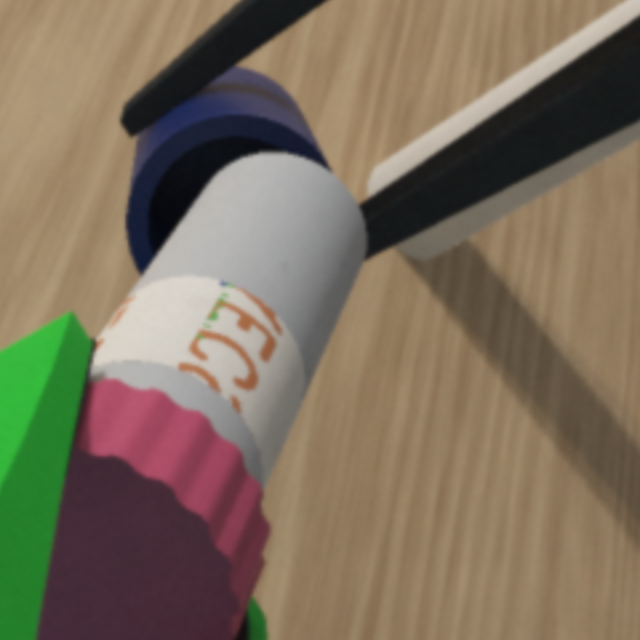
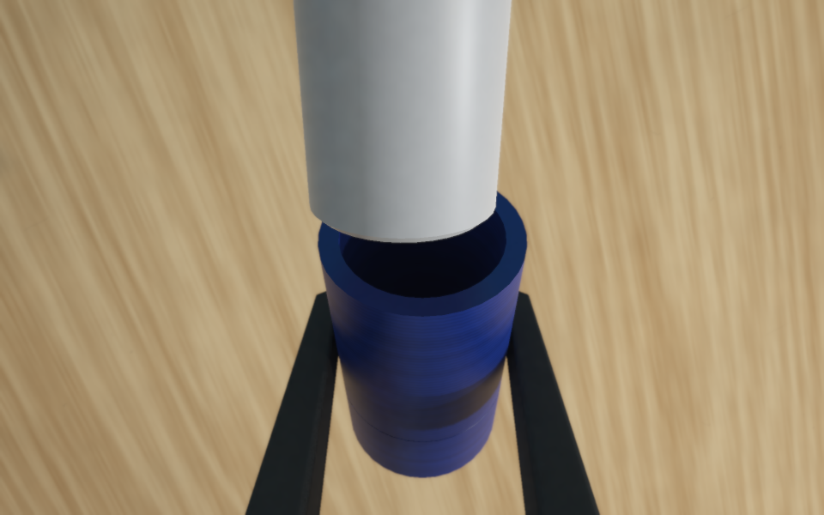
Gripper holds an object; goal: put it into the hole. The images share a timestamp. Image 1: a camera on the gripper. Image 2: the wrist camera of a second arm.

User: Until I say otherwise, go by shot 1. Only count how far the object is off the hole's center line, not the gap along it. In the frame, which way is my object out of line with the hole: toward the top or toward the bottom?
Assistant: top

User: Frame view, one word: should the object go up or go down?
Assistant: down

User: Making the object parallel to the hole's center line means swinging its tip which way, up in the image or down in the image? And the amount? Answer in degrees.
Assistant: 11° down

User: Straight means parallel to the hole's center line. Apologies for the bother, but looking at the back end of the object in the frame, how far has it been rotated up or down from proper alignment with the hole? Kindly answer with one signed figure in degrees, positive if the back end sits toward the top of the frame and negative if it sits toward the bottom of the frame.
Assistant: -11°

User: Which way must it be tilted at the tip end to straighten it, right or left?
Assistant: left

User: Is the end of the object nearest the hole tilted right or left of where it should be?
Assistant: right

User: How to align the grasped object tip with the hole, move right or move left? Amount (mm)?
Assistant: 5.6 mm left

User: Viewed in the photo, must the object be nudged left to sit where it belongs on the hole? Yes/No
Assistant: Yes
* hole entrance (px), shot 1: (234, 223)
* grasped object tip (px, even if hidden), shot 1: (281, 232)
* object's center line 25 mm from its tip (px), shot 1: (230, 321)
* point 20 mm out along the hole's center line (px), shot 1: (240, 261)
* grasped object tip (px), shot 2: (403, 207)
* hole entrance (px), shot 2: (422, 233)
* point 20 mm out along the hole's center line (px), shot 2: (422, 107)
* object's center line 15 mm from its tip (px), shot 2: (402, 80)
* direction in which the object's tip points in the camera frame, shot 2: [-0.01, 0.90, 0.44]
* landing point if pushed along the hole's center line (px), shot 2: (404, 259)
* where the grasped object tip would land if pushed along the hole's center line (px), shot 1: (276, 216)
